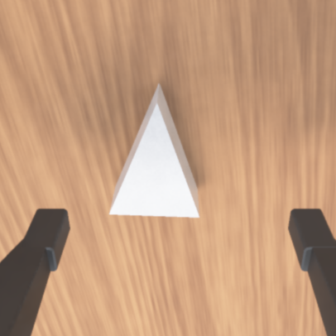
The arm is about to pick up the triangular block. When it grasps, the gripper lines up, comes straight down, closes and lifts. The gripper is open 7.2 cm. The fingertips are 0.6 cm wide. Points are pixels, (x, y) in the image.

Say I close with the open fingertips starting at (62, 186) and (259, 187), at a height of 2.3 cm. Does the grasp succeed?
No
